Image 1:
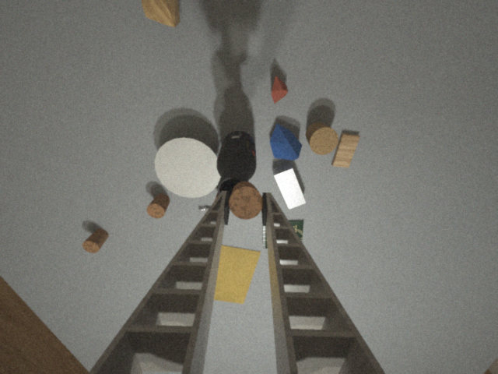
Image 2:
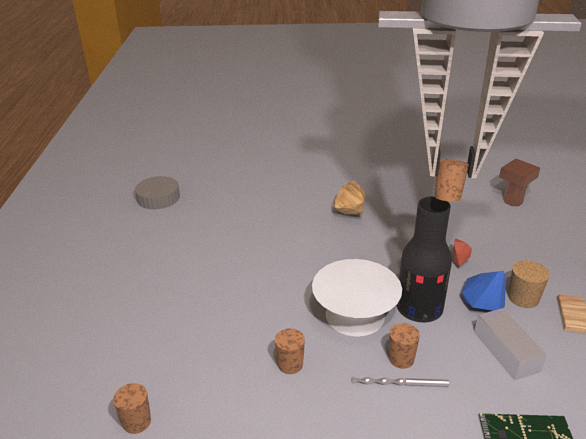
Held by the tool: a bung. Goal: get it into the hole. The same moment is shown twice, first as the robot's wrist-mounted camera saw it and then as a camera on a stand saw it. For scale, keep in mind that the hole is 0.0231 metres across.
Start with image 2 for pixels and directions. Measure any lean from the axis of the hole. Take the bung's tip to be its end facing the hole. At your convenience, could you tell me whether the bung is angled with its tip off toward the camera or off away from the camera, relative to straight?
Toward
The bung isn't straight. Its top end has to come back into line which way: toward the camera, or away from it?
toward
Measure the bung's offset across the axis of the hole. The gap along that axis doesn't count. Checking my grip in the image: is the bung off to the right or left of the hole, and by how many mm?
Right, 9.7 mm
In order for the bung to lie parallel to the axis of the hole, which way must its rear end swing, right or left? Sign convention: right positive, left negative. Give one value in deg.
0
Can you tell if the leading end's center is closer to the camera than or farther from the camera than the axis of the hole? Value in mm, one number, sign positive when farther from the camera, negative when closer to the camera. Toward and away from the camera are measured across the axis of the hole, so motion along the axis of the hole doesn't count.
3.0
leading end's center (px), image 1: (244, 193)
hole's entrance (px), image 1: (233, 190)
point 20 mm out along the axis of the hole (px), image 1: (231, 203)
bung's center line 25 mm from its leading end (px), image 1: (245, 201)
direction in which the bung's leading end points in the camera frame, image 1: [-0.06, -0.21, 0.98]
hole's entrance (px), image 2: (434, 204)
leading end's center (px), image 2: (447, 198)
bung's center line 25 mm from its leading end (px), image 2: (452, 167)
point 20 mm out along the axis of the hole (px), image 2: (437, 183)
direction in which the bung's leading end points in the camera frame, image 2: [-0.07, 0.95, 0.30]
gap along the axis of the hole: 6.2 mm
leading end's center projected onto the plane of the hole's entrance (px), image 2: (446, 204)
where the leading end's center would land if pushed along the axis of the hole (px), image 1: (244, 189)
